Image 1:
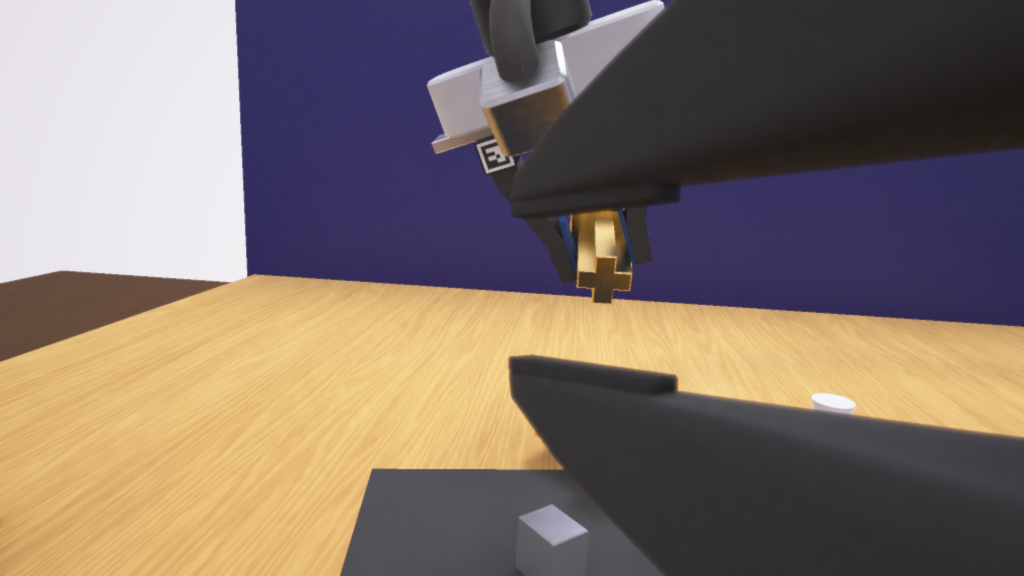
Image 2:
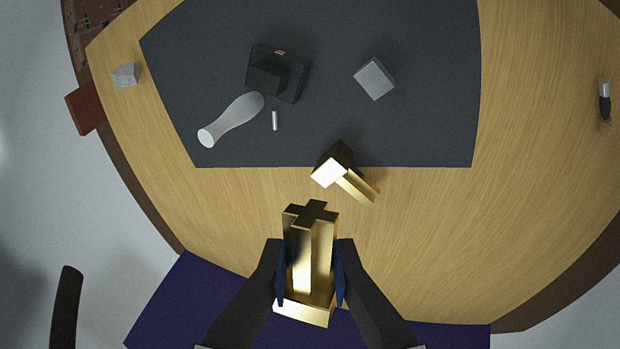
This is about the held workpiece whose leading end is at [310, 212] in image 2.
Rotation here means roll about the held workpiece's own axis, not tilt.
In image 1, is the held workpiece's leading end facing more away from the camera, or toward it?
Toward
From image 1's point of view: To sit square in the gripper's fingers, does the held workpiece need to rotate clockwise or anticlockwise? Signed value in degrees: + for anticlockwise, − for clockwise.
20
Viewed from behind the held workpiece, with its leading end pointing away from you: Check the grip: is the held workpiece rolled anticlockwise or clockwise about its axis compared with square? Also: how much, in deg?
20° anticlockwise
